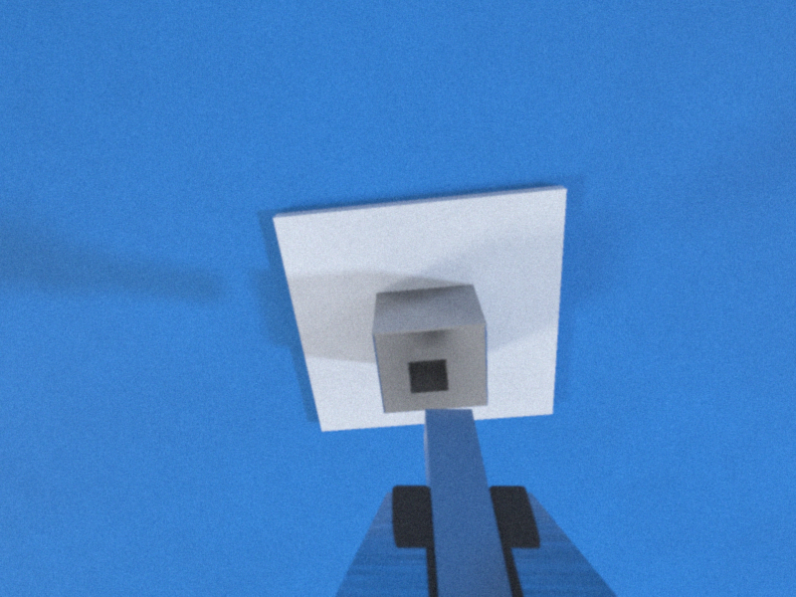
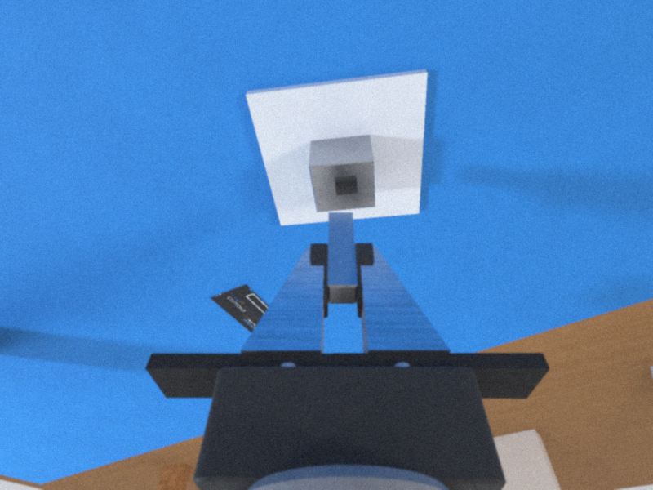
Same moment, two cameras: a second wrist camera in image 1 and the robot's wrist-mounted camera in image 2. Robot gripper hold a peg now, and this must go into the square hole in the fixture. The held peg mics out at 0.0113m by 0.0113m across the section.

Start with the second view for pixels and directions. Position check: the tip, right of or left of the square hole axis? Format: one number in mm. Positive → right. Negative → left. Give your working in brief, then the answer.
Tip at (340,220), square hole at (346,185)
Gap along the axis ≈ 24.5 mm
Pushed straight in, it lands at (339,190)
Its miss has a component of 6.3 px left
Scale that way ≈ 1.92 px/mm
Offset = 6.3 / 1.92 = 3.3 mm
Final answer: -3.3

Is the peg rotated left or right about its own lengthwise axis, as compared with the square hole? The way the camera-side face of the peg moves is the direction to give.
right

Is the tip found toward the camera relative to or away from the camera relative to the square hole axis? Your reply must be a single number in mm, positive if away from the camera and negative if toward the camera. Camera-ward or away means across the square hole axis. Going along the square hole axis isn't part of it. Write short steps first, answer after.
The second view: tip at (340,220), square hole at (346,185)
The first view: tip at (447,425), square hole at (428,376)
Let g be the gap along the axis, d the offset away from the second view's camera, and s the offset to the right in the second view
s ≈ -3.3 mm
In the second view it looks 16.4 mm out along the axis: 0.56 g + 0.83 d + 0.01 s = 16.4
In the first view it looks 12.1 mm out along the axis: 0.59 g - 0.8 d - 0.05 s = 12.1
Solving: g = 24.6 mm, d = 3.2 mm
Final answer: 3.2

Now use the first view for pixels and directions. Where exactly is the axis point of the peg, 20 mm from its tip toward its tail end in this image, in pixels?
(455,492)

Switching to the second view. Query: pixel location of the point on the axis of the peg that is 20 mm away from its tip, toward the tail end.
(341,249)

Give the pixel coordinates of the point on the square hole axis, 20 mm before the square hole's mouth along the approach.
(347,209)

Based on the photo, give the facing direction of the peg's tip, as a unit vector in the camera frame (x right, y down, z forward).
[0.01, -0.69, 0.73]

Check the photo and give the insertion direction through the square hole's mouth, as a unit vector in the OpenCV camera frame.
[0.01, -0.69, 0.73]

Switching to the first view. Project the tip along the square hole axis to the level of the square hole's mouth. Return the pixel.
(439,367)

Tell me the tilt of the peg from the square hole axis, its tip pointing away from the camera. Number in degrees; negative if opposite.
0
